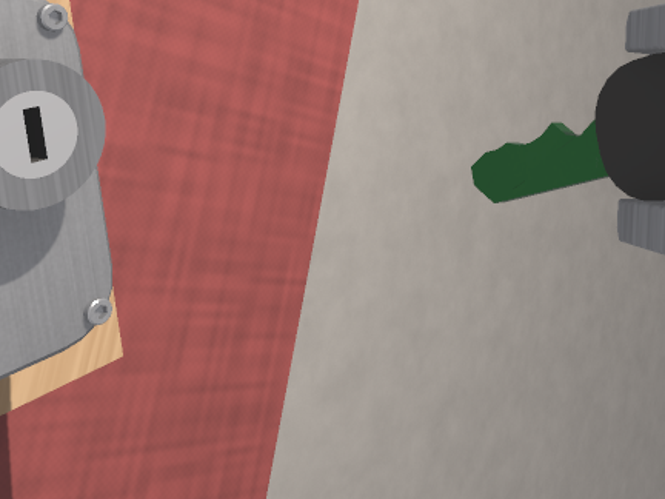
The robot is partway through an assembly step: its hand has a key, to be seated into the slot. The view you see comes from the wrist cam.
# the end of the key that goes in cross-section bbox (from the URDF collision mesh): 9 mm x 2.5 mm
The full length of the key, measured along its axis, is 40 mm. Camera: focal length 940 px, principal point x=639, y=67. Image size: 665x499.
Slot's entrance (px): x=35, y=134
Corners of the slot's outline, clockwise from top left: x=22, y=109, x=39, y=106, x=47, y=159, x=31, y=163
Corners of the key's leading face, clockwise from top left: x=470, y=166, x=482, y=166, x=485, y=184, x=473, y=185
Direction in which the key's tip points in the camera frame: [-0.85, 0.26, 0.47]
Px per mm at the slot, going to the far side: 5.8
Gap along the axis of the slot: 82.9 mm
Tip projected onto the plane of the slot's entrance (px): x=94, y=146

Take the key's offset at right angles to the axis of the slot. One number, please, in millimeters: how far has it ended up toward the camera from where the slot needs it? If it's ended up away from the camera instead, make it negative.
-11.1 mm

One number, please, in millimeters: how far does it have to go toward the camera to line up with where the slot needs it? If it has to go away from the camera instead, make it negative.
+11.1 mm

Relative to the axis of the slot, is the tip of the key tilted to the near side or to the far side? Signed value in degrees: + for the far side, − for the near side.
6

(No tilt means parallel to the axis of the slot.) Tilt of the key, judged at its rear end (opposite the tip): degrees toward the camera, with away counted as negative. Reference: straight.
6°

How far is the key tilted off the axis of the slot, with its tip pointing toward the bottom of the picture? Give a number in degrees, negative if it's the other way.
15

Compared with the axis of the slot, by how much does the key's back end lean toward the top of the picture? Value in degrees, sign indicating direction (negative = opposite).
15

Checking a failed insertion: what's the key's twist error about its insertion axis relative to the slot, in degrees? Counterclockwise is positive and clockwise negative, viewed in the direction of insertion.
-14°
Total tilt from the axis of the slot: 16°
